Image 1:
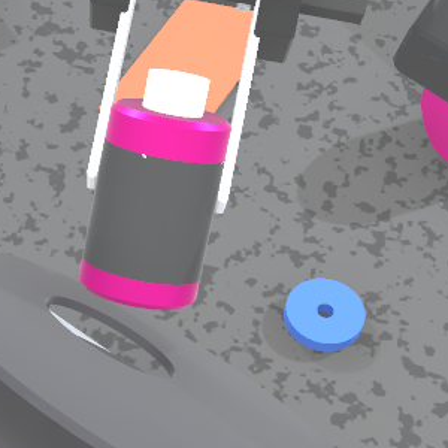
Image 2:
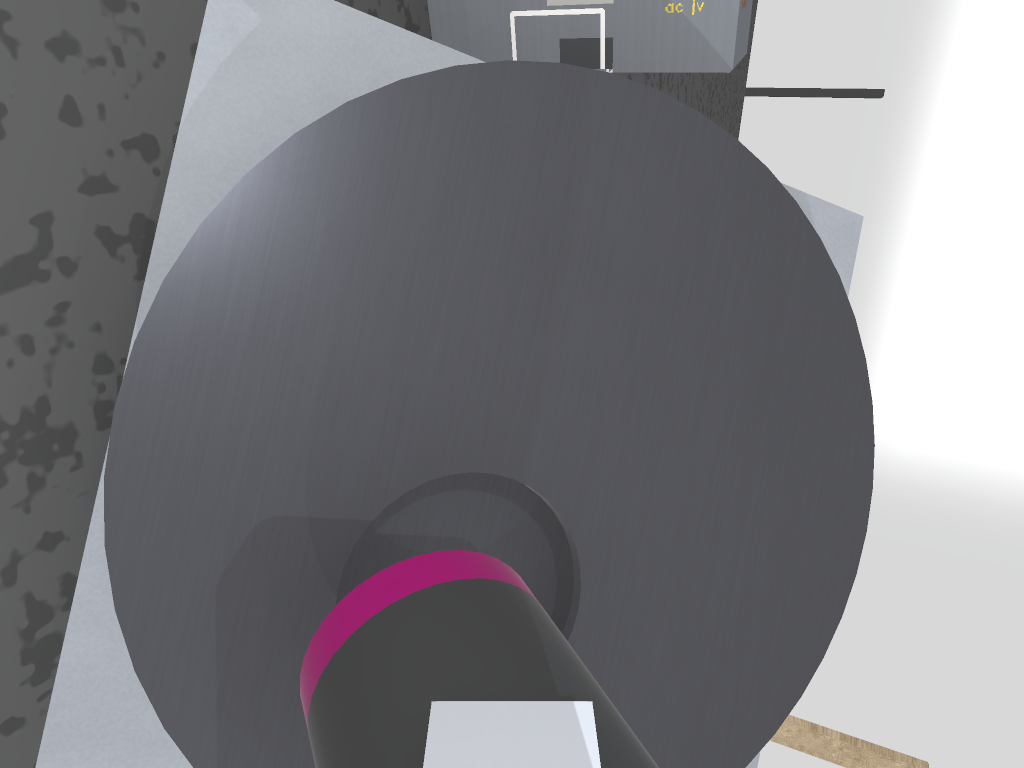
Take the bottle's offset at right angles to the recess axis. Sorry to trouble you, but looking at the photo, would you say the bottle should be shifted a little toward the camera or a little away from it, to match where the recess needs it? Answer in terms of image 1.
toward

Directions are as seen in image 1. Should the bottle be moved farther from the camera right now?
No

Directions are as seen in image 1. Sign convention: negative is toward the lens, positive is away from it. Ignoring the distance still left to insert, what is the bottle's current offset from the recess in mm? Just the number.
12.7

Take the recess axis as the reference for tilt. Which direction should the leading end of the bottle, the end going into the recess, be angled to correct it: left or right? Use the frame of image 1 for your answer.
left

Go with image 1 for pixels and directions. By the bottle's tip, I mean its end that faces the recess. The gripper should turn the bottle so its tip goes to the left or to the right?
So the tip goes to the left.

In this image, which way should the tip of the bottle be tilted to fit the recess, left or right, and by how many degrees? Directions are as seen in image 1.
Left, 19 degrees
